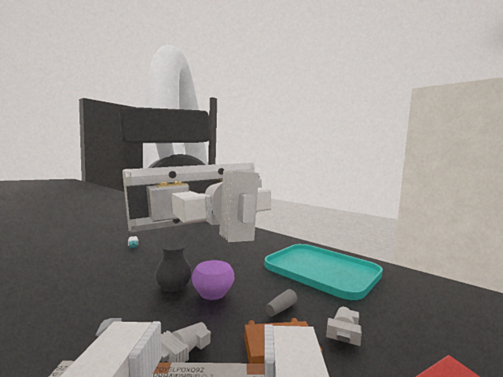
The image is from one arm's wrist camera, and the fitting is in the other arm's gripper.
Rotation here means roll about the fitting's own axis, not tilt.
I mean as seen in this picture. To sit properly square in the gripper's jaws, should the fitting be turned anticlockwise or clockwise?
Anticlockwise
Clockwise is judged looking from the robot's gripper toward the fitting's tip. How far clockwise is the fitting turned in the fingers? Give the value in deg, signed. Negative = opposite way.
-7
